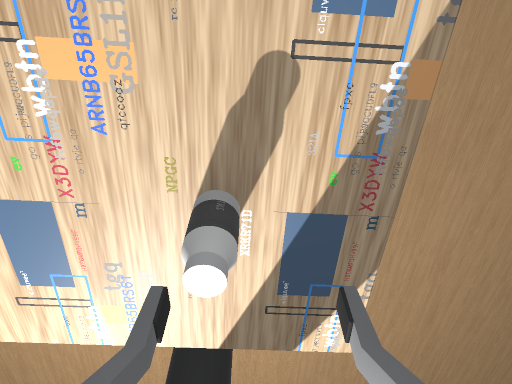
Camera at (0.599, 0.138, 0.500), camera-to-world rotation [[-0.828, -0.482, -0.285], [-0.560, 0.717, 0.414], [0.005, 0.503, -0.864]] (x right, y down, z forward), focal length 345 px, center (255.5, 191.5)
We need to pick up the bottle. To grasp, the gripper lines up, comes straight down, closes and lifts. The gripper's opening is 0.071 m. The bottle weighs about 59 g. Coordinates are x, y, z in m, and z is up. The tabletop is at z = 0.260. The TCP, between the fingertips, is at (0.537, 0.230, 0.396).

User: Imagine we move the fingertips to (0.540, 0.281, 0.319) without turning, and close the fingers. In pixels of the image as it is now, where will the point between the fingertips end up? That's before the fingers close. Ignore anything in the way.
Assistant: (207, 252)

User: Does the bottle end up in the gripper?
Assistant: Yes.

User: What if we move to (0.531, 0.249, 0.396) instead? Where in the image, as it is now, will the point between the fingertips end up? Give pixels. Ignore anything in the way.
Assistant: (240, 326)

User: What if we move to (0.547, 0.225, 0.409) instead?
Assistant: (238, 304)

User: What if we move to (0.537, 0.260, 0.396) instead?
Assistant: (217, 334)
